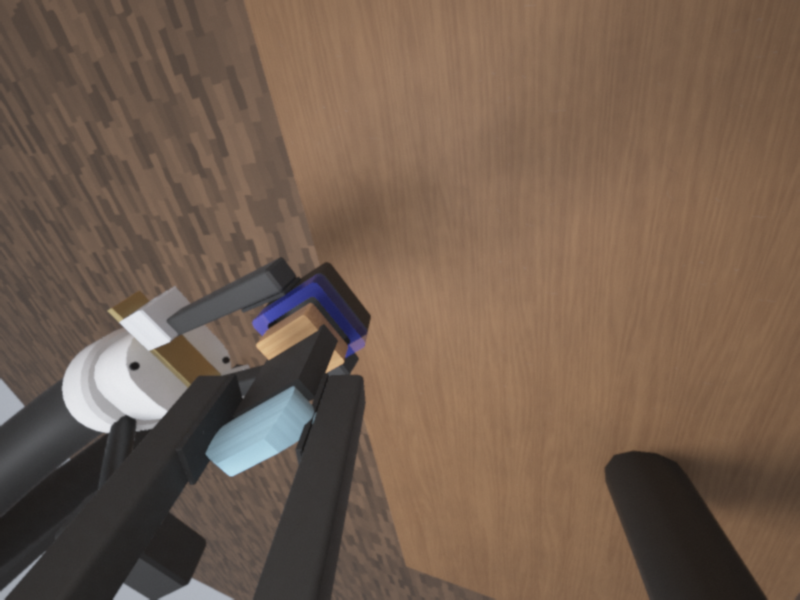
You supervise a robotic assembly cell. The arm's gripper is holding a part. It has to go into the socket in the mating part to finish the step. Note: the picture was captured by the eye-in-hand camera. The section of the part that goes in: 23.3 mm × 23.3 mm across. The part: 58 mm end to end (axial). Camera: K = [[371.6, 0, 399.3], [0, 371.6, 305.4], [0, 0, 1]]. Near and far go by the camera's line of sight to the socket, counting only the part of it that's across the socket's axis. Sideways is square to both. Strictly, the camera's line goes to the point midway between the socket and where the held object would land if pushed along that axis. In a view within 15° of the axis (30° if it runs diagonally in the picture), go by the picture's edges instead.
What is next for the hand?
It's lined up and straight, so slide it straight in.

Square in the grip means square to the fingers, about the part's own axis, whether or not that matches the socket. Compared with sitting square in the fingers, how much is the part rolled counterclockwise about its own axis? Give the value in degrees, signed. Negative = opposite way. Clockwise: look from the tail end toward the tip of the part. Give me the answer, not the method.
+32

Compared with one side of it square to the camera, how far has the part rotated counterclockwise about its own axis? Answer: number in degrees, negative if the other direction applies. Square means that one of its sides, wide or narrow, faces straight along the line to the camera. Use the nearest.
-28
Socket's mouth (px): [309, 334]
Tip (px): [308, 338]
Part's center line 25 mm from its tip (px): [288, 377]
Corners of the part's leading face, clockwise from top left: [267, 330], [311, 302], [347, 345], [304, 370]
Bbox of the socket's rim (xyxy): [265, 294, 352, 369]
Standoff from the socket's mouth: 2 mm
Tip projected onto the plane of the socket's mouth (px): [309, 335]
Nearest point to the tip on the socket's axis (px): [307, 337]
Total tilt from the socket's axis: 0°
